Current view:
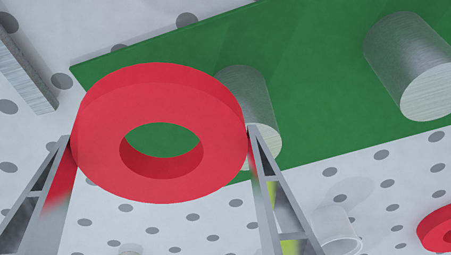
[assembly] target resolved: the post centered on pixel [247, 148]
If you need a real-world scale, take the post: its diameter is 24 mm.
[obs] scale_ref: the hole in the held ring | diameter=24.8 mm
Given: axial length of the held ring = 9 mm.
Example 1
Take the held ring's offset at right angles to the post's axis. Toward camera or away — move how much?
13.0 mm away from the camera.
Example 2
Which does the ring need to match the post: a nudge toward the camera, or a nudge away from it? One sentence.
It needs a nudge away from the camera.
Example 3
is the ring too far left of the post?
yes
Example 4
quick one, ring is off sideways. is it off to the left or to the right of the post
to the left
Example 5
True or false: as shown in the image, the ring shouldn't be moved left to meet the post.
True
